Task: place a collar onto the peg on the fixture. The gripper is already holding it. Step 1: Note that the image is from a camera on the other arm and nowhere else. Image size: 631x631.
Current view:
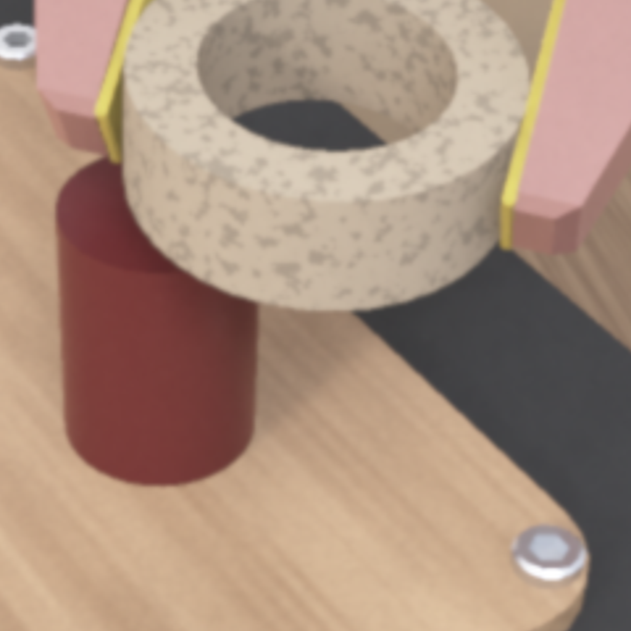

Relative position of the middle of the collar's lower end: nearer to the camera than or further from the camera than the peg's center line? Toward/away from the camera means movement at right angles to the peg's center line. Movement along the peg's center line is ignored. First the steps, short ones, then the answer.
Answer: Leading end at (318, 178), peg at (159, 207)
Gap along the axis ≈ 4.8 mm
Pushed straight on, it lands at (316, 223)
Its miss has a component of 10.9 px nearer to the camera
Scale that way ≈ 7.12 px/mm
Offset = 10.9 / 7.12 = 1.5 mm
Answer: nearer
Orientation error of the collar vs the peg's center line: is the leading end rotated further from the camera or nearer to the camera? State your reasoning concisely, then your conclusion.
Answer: If it were straight, the collar would be seen about 54° from end-on
It's seen about 49° from end-on
Its upper end leans 54 - 49 = 5° nearer to the camera, so its leading end points further from the camera
Answer: further
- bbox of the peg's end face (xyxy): [55, 147, 262, 272]
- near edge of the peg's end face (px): (154, 273)
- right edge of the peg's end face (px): (262, 211)
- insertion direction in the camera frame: [-0.05, 0.73, 0.68]
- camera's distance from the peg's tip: 19.8 cm
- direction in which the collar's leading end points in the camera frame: [-0.06, 0.68, 0.73]
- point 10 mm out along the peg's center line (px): (159, 111)
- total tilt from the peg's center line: 4°
